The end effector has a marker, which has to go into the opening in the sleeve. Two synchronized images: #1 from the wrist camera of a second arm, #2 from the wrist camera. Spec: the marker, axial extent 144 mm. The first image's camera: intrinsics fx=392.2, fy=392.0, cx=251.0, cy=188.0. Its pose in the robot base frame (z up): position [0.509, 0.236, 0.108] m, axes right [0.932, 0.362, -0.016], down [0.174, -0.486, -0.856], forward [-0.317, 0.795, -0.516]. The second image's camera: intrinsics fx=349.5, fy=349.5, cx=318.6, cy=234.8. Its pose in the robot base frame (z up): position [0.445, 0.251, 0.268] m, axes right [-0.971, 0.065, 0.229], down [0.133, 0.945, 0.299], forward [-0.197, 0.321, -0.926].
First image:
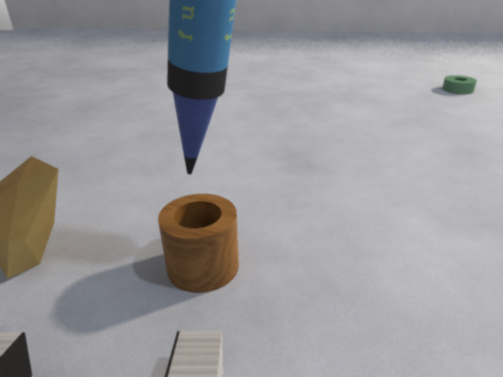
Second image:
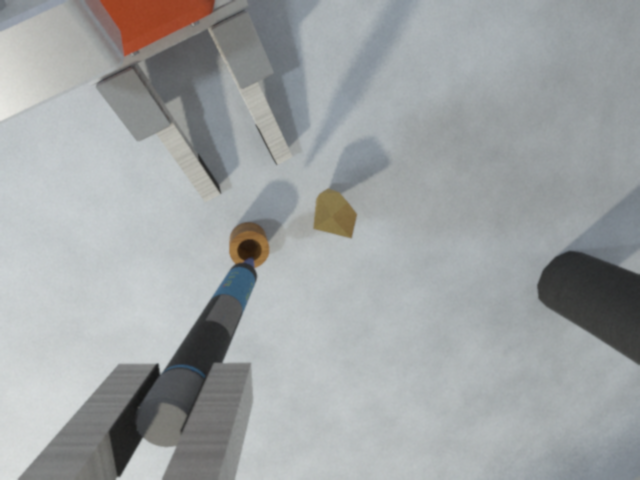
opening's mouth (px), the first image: (197, 214)
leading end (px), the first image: (189, 173)
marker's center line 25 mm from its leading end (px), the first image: (194, 108)
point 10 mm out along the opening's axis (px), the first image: (195, 191)
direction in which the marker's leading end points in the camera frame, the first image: [-0.16, 0.77, 0.62]
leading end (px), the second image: (252, 258)
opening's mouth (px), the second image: (249, 250)
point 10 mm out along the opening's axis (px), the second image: (250, 255)
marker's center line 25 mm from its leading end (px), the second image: (245, 271)
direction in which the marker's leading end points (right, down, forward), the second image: [-0.01, -0.26, 0.97]
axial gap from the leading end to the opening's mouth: 17.4 mm
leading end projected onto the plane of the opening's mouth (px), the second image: (251, 249)
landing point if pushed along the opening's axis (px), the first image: (194, 214)

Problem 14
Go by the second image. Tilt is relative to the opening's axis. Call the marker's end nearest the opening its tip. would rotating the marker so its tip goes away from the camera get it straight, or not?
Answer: no

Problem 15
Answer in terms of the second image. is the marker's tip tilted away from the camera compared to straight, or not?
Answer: yes

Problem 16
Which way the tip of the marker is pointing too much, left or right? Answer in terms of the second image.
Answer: It points too much to the right.

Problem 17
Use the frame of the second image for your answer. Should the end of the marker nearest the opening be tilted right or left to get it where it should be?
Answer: left

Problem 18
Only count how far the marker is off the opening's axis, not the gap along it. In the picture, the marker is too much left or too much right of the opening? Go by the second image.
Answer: Too much right

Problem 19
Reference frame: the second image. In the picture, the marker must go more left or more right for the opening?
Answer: More left

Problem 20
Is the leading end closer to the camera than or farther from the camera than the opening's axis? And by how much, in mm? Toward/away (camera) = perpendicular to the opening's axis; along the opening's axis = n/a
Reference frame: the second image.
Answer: 0.6 mm closer

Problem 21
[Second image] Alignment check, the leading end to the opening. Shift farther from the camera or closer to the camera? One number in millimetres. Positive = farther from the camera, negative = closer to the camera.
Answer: 0.6

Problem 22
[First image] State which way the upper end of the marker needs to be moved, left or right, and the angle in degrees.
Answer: Left, 8 degrees

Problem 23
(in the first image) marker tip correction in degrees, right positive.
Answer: 8
